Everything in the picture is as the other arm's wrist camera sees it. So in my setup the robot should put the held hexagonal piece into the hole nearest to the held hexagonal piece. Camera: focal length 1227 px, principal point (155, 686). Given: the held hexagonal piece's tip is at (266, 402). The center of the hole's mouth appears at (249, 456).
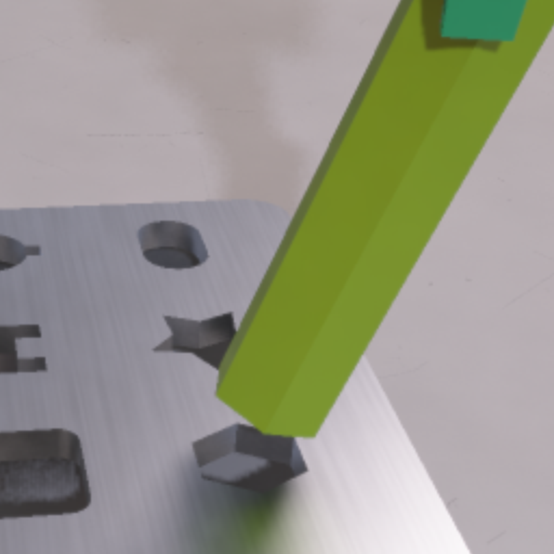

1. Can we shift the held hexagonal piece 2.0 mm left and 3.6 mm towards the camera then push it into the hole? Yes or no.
No. Tilt the held hexagonal piece's upper end 21° left and 3° towards the camera, pivoting on its tip. Turn it 15° counterclockwise, as seen from its upper end. Then make that move, and guide it straight in.
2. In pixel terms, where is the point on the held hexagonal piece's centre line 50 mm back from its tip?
(415, 123)
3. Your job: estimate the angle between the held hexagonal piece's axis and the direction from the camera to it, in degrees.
64°
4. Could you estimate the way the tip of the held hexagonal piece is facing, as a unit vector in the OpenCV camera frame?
[-0.38, 0.67, 0.64]
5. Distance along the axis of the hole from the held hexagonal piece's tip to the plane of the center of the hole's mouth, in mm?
9.0 mm
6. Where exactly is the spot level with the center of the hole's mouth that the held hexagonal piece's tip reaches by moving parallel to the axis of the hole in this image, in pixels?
(261, 446)
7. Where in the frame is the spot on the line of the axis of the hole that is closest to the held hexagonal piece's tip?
(253, 412)
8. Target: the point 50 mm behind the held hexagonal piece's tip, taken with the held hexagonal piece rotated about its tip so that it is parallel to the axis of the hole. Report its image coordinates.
(297, 99)
